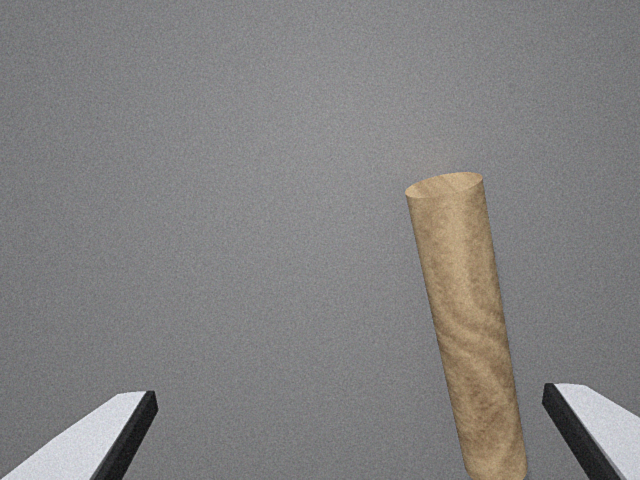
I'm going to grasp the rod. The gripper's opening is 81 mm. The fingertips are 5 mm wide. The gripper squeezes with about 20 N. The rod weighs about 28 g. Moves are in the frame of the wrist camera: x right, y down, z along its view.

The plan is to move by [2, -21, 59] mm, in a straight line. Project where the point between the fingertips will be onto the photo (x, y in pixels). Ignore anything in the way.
[341, 274]

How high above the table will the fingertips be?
7 mm

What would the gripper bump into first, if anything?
The rod
